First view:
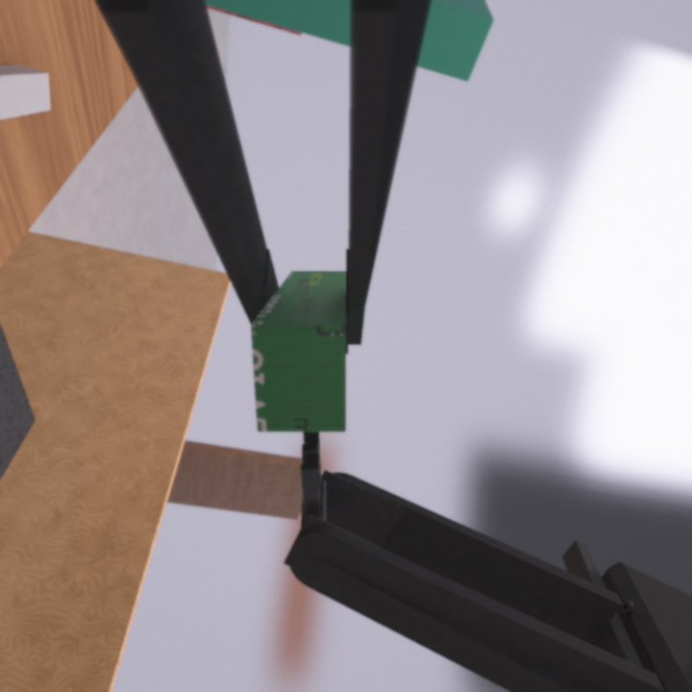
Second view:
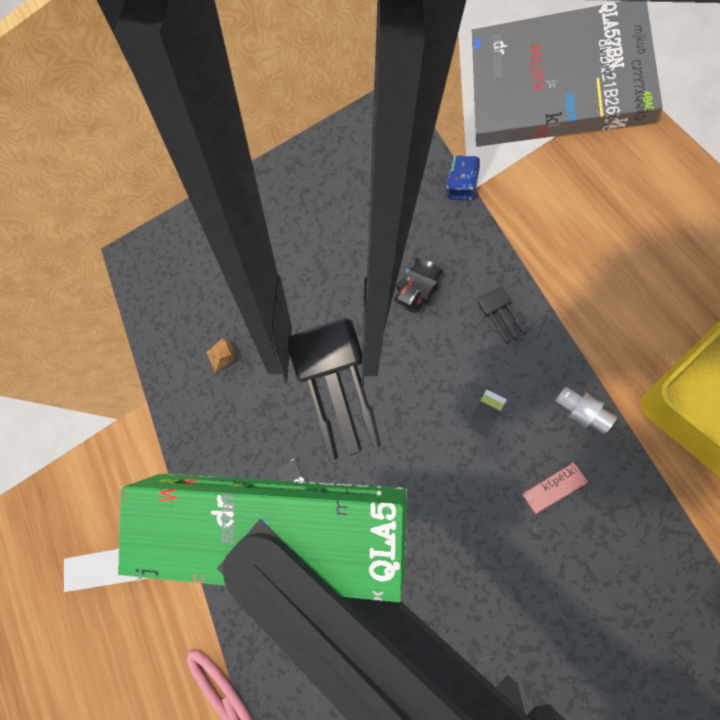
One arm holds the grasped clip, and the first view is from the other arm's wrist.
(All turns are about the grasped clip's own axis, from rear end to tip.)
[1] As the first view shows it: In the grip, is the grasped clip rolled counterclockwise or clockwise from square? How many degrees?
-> counterclockwise, 11 deg

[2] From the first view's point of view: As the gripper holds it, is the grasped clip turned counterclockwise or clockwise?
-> counterclockwise

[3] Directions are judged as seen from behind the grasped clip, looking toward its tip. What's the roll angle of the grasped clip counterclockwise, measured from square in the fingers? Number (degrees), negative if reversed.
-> -11

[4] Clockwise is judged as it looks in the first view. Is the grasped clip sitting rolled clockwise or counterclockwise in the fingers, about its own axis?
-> counterclockwise
